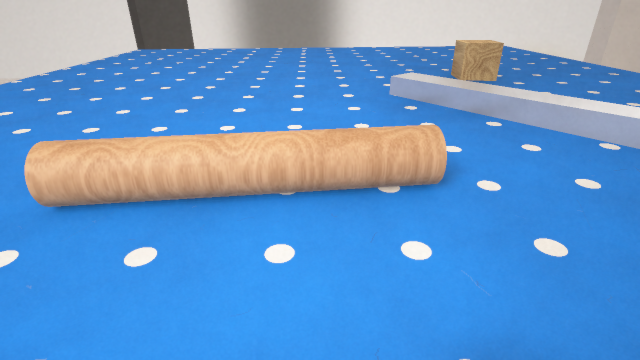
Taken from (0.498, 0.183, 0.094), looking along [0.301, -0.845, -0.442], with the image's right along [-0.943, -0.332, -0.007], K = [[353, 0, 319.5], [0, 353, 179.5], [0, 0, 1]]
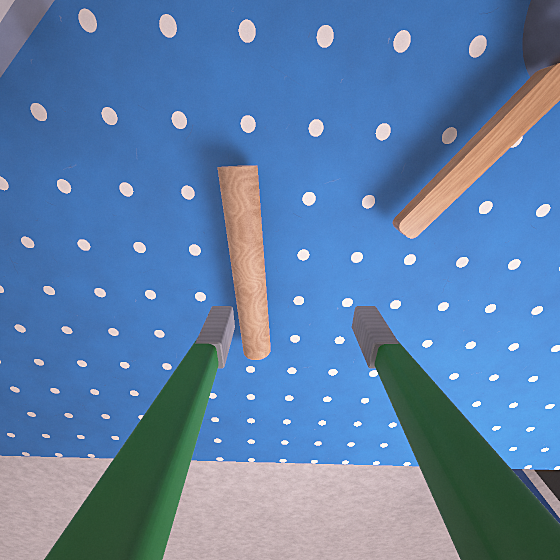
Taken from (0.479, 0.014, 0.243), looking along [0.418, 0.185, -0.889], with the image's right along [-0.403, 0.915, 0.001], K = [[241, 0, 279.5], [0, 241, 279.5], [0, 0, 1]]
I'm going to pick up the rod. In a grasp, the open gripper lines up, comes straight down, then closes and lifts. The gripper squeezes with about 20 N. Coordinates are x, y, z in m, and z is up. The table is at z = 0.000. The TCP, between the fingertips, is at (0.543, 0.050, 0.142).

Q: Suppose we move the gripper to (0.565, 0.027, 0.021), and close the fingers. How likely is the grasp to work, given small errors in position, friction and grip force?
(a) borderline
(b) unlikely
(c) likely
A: c

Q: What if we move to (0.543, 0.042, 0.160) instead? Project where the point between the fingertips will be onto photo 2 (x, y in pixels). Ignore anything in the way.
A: (280, 336)

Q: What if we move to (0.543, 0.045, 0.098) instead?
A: (284, 276)

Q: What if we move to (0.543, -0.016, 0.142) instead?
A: (164, 270)

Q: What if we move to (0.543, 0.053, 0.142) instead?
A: (298, 319)

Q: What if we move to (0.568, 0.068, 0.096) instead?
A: (298, 313)

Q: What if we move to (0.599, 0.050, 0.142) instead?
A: (254, 386)

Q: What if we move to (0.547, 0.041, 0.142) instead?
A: (273, 316)

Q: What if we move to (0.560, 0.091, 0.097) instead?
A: (330, 316)
